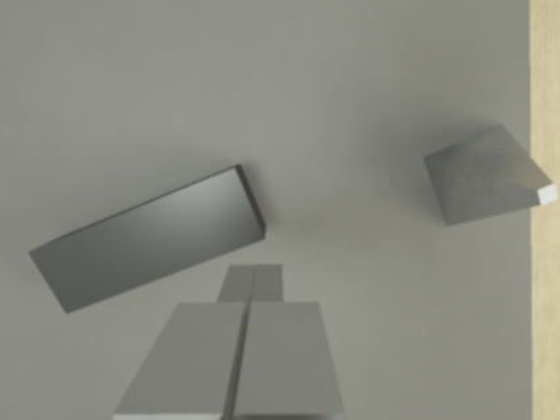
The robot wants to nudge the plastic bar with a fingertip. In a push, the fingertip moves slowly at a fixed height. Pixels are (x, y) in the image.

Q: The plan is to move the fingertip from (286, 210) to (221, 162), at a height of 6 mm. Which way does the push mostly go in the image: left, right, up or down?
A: left

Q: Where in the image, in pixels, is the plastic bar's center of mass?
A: (154, 238)

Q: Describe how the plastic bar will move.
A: It slides, and turns counterclockwise by about 20° (seen from above).
